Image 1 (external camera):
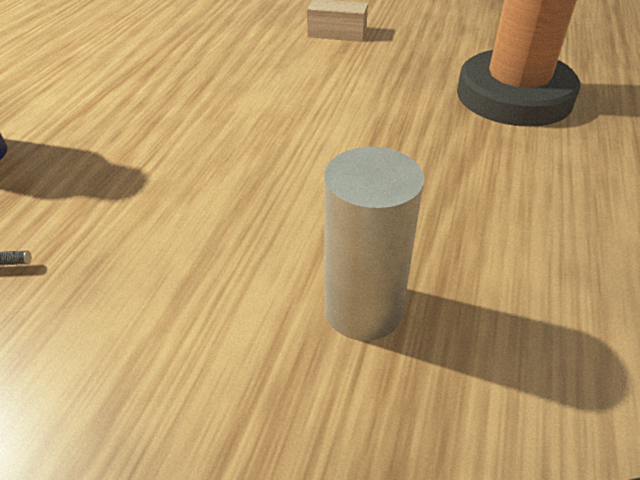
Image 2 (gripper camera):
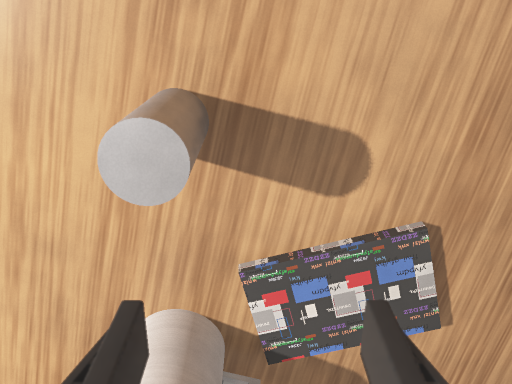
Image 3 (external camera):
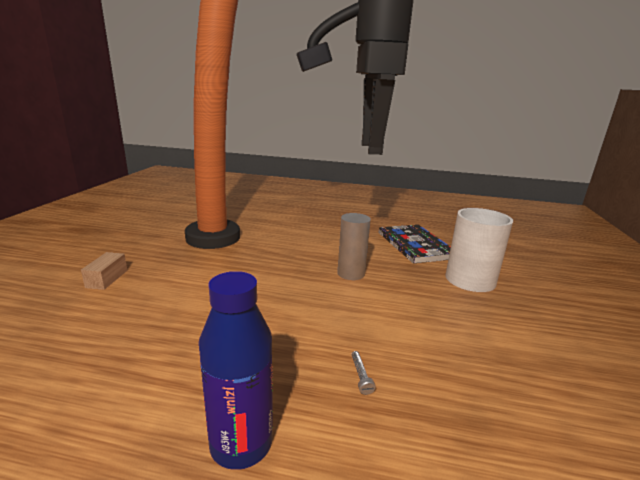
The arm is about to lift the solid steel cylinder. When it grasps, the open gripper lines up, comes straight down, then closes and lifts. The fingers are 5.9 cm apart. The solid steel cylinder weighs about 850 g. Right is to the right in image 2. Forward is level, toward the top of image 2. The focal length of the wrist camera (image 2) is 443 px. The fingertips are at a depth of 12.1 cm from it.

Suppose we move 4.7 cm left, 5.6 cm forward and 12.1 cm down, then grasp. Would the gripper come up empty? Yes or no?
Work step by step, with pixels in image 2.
Open fingertips: (95, 70) and (218, 70)
Their height above the table: 4.9 cm
Way in: clear.
Between the pads: nothing. They close 0.7 cm to the side of it.
Answer: Yes
